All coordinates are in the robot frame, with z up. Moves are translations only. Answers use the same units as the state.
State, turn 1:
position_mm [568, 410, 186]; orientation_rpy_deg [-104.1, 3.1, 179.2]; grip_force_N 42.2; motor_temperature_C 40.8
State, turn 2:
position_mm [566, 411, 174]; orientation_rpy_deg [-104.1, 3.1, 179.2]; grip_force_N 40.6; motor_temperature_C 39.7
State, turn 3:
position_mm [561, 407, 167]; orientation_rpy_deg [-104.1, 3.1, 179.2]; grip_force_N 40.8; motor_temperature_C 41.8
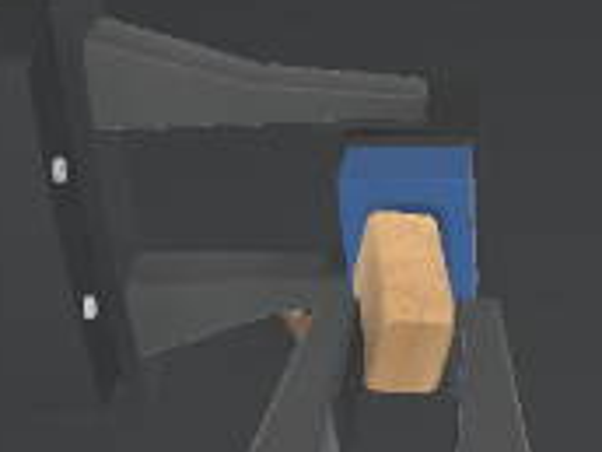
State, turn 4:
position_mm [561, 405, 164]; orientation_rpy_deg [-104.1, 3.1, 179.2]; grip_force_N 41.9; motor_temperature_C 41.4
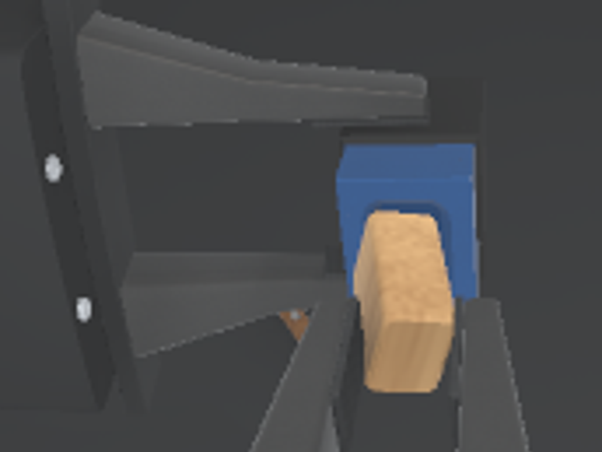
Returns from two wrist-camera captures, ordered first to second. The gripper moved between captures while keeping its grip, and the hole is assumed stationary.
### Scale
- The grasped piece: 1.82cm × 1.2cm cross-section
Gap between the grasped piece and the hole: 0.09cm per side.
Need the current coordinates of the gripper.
[561, 405, 164]

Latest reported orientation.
[-104.1, 3.1, 179.2]

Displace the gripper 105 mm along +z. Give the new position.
[561, 405, 269]
